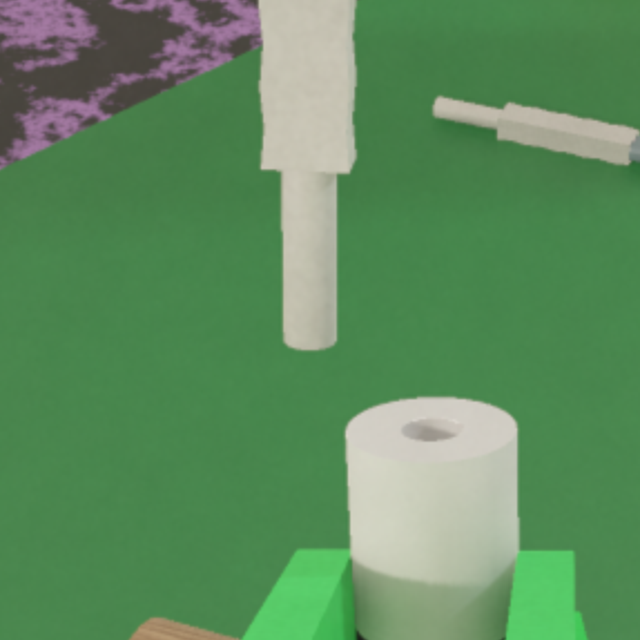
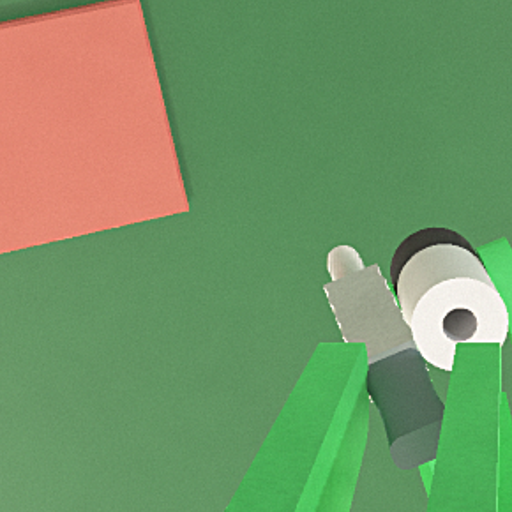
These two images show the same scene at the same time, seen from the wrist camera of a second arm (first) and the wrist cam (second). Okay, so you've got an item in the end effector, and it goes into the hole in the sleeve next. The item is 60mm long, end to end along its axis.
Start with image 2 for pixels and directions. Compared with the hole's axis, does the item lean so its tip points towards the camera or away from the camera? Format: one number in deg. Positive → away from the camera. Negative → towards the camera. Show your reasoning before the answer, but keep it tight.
Tip at (343, 261)
50 mm back along its center line: (408, 404)
If it were straight, that would be at (389, 420)
The difference has a component of 8.1 px towards the camera
At about 10.37 px/mm, that's 8.1 / 10.37 = 0.8 mm
Its rear end leans asin(0.8 / 50) = 1° that way, so its tip points away from the camera
Answer: 1
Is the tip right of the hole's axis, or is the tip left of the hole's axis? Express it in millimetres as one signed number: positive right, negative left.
-10.3
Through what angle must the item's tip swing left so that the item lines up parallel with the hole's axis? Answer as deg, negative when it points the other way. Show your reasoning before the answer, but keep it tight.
Tip at (343, 261)
50 mm back along its center line: (408, 404)
If it were straight, that would be at (389, 420)
The difference has a component of 23.7 px right
At about 11.29 px/mm, that's 23.7 / 11.29 = 2.1 mm
Its rear end leans asin(2.1 / 50) = 2° that way, so its tip points left
Answer: -2
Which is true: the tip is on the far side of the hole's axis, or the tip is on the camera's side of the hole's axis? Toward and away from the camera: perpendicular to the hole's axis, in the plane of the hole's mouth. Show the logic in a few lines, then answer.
Image 2: tip at (343, 261), hole at (459, 324)
Image 1: tip at (310, 341), hole at (431, 428)
Let g be the gap along the axis, d the offset away from image 2's camera, and s the offset to the right in image 2
s ≈ -10.3 mm
In image 2 it looks -12.5 mm out along the axis: 0.35 g + 0.93 d + 0.07 s = -12.5
In image 1 it looks 6.8 mm out along the axis: 0.92 g - 0.38 d - 0.04 s = 6.8
Solving: g = 1.5 mm, d = -13.2 mm
Answer: camera's side
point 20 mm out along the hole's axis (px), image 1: (423, 148)
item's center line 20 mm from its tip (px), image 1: (308, 78)
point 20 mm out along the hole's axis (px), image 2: (486, 382)
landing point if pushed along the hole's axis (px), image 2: (341, 257)
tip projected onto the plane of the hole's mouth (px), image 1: (311, 361)
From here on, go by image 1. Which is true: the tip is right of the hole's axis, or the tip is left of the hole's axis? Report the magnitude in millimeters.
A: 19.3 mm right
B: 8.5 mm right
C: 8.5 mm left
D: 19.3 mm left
C
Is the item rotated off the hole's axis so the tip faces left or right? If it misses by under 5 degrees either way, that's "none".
none
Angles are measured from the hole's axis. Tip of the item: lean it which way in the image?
Right
